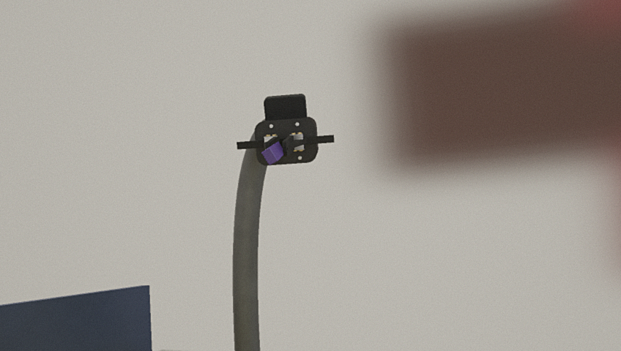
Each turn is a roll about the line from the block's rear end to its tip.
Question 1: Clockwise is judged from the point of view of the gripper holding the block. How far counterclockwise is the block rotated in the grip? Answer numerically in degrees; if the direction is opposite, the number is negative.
-27
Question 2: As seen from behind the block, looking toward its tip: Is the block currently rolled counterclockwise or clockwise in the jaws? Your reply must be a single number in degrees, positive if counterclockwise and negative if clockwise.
-27
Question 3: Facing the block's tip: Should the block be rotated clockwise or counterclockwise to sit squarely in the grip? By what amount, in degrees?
clockwise, 27°
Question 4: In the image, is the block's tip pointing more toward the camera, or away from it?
toward
